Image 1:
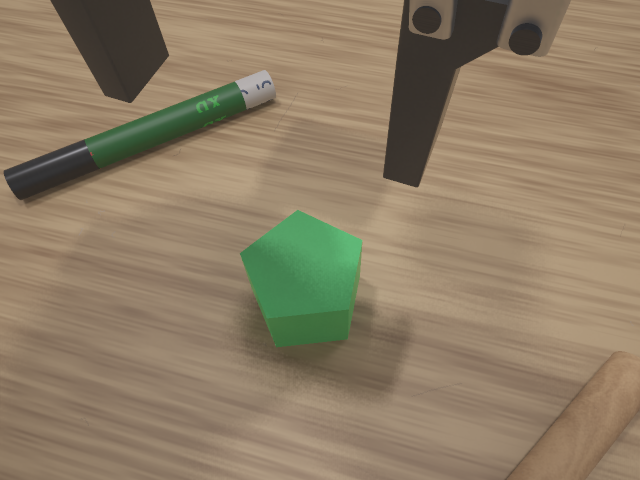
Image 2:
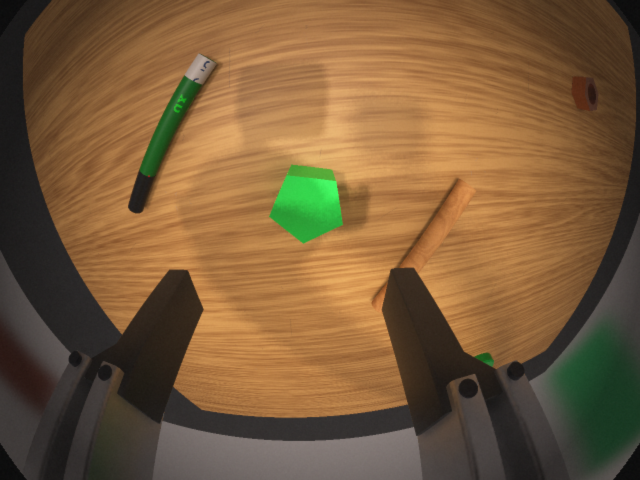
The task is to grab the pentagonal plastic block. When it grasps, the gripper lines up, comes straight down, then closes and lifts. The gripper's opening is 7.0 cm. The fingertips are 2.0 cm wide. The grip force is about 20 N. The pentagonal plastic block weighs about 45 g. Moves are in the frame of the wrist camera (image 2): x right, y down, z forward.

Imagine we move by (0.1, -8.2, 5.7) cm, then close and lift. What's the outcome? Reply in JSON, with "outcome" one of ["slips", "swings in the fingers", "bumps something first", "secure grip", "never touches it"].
{"outcome": "never touches it"}
